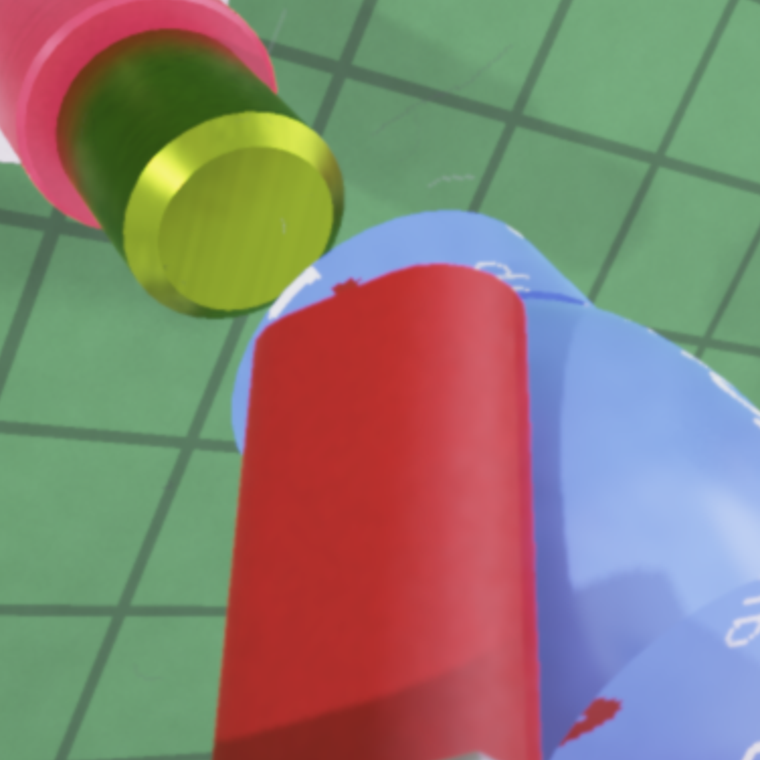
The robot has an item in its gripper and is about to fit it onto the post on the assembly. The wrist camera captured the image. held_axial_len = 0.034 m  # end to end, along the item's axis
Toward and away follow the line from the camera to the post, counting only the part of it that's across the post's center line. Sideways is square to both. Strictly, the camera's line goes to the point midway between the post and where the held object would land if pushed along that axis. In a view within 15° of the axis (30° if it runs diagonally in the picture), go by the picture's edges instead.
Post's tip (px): (247, 229)
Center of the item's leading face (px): (398, 362)
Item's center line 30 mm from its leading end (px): (664, 682)
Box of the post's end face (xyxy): [158, 146, 331, 309]
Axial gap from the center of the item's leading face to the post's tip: 28 mm
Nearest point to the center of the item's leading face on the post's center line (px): (401, 413)
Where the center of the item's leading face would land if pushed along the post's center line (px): (242, 183)
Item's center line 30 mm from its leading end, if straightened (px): (655, 658)
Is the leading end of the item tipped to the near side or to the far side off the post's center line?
Near side
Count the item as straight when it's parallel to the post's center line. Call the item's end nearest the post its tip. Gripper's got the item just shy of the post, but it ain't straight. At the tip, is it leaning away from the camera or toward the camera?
Toward
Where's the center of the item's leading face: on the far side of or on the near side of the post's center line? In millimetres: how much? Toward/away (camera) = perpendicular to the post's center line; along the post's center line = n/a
Near side, 4 mm
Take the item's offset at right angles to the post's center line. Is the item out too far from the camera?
No
